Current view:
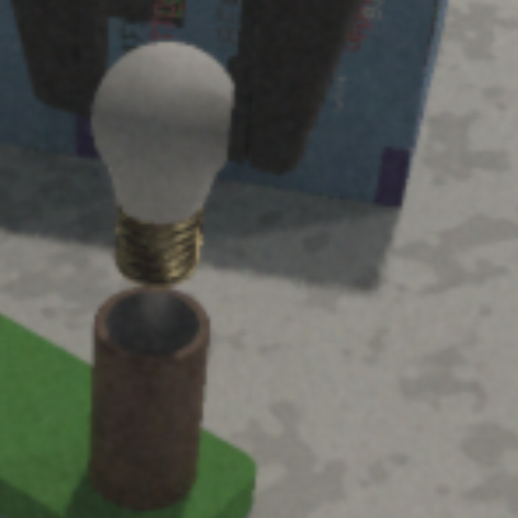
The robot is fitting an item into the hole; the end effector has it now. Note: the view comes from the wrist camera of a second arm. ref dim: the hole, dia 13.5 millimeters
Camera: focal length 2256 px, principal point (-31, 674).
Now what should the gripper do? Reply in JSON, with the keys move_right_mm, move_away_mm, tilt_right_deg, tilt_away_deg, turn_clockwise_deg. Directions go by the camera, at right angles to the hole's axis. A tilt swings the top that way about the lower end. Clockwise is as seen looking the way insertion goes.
{"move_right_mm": 0.0, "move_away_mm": 0.1, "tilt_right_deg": 0, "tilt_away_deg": 0, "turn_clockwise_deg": 0}
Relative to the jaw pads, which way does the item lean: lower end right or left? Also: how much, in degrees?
0 degrees
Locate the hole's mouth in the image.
(152, 323)
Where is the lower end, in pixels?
(156, 262)
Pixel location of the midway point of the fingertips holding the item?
(165, 132)
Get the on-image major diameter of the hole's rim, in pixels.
94 px
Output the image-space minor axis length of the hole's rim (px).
64 px
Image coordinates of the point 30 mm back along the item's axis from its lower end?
(167, 84)
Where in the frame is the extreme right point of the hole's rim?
(199, 326)
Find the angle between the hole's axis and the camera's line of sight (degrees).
47 degrees
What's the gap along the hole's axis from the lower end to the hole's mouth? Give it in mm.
11.6 mm
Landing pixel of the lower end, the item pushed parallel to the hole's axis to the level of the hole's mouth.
(152, 323)
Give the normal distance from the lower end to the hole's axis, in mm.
0.1 mm
